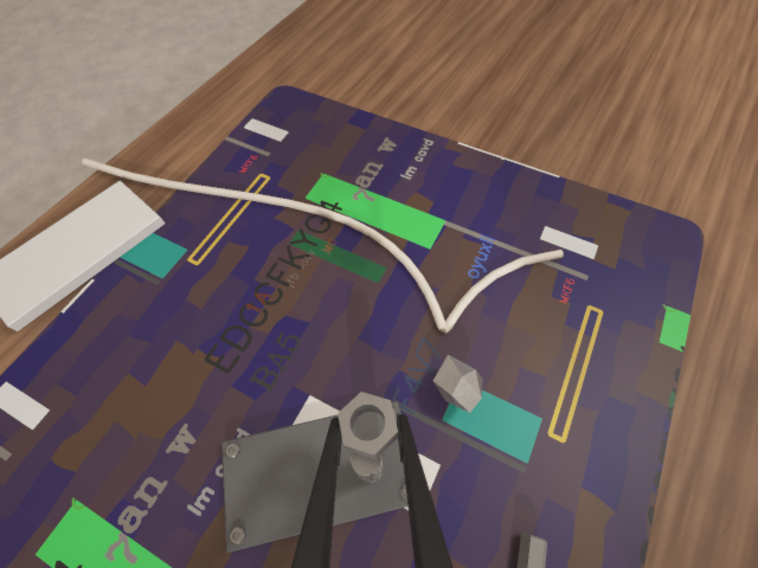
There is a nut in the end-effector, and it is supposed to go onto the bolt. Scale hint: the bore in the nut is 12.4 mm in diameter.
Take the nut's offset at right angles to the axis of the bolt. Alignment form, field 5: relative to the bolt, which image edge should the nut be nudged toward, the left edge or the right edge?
Left edge

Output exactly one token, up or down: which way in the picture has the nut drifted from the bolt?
up

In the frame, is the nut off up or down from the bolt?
up
